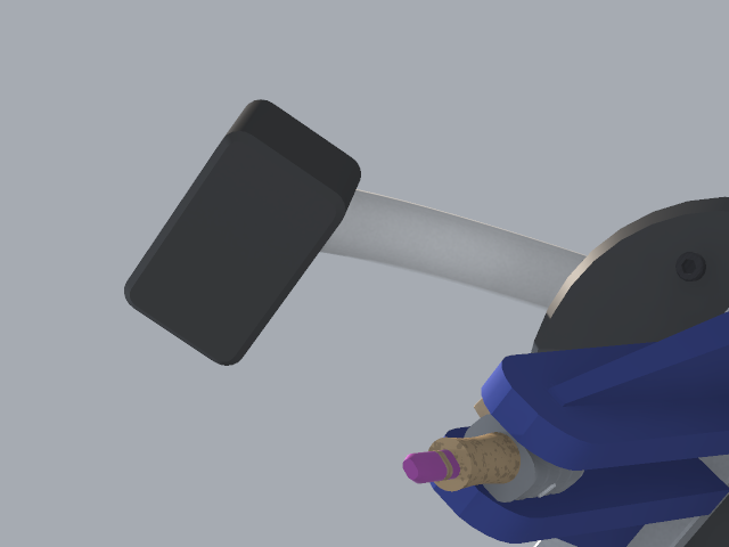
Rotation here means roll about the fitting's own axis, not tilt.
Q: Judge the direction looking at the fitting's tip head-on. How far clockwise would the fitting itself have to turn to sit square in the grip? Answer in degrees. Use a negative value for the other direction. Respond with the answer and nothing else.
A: -13
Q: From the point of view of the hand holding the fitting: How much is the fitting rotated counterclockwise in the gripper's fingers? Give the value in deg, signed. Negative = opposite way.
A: +13
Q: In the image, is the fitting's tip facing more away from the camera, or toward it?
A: toward
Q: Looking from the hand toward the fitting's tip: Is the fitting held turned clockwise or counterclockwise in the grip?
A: counterclockwise
